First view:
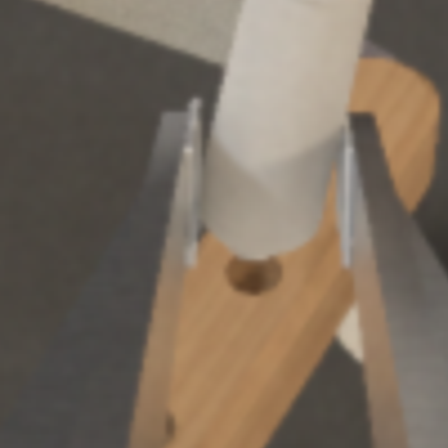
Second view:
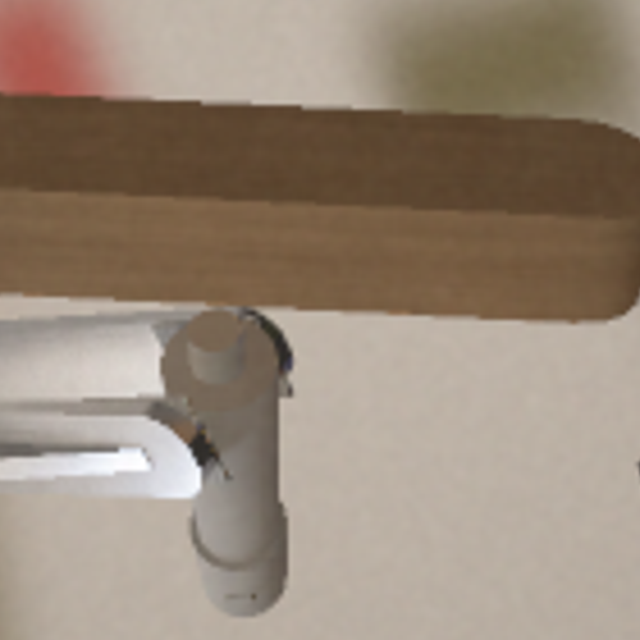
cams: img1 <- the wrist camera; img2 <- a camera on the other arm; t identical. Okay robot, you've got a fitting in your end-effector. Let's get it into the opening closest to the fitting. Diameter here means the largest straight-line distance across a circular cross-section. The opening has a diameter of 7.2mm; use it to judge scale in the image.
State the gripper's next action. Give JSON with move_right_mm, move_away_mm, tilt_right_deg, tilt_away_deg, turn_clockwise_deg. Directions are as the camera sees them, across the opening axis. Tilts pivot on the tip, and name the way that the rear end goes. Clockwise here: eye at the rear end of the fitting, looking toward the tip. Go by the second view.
{"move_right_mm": 3.6, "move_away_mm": -1.9, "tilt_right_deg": -5, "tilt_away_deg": -8, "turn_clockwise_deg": 0}
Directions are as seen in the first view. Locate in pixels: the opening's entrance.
x=253, y=271
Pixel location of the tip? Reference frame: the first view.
x=251, y=237
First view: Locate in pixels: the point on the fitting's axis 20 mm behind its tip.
x=278, y=125
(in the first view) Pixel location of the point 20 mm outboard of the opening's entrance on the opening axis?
x=252, y=168
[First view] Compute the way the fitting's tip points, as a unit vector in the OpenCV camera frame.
[-0.16, 0.74, 0.66]
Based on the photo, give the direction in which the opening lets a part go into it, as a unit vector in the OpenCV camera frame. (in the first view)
[0.00, 0.74, 0.67]
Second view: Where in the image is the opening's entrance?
x=247, y=264
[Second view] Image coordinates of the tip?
x=214, y=329
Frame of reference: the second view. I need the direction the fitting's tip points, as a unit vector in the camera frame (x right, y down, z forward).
[-0.06, -0.75, -0.66]
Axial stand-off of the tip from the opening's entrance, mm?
12.1 mm
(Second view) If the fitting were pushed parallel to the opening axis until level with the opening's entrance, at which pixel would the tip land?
x=215, y=252
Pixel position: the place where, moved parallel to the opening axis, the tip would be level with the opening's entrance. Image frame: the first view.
x=251, y=298
